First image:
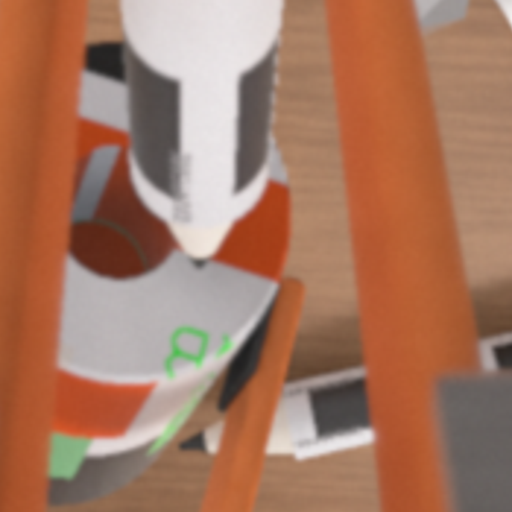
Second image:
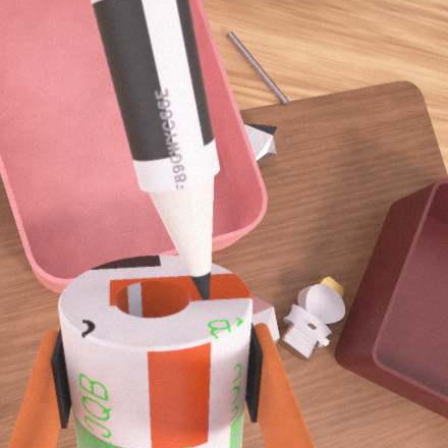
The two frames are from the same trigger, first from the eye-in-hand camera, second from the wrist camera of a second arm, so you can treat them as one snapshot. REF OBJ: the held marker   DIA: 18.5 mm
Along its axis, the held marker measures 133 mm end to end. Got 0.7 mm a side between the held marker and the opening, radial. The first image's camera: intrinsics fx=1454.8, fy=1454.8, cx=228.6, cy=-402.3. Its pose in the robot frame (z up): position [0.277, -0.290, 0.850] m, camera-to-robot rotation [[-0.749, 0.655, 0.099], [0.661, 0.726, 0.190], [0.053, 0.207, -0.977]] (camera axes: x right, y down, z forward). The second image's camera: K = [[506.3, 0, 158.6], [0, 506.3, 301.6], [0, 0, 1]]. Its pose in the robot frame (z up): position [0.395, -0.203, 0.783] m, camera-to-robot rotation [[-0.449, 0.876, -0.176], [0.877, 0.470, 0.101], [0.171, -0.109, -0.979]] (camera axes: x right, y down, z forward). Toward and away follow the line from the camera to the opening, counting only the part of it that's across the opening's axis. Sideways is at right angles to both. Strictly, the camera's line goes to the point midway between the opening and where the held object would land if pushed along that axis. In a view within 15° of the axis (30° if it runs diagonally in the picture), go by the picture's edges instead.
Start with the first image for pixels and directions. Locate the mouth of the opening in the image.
(119, 211)

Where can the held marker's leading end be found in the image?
(199, 262)

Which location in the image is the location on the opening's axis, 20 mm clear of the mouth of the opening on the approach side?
(142, 159)

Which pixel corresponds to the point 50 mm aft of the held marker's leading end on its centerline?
(201, 91)

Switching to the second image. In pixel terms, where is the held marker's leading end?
(205, 298)

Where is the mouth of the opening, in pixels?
(152, 298)

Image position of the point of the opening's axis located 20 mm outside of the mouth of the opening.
(150, 226)

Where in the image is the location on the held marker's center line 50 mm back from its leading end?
(160, 93)

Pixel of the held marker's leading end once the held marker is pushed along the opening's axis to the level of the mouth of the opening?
(205, 302)

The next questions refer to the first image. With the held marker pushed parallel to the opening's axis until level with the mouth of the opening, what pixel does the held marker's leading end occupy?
(197, 265)

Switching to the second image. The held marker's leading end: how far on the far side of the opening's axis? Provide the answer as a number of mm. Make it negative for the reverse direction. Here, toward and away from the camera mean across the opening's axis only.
-2.5

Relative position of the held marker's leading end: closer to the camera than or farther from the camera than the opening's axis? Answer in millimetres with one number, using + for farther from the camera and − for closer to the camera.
-2.5

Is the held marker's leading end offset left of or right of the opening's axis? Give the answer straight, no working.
right

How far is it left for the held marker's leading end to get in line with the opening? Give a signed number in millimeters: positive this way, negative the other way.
+13.8

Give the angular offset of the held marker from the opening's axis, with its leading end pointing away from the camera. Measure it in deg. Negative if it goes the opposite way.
-1

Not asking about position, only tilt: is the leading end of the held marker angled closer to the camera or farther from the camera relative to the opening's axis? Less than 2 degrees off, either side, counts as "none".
none

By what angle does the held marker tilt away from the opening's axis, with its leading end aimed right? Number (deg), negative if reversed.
+12

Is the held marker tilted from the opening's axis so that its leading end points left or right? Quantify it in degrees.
right, 12 degrees
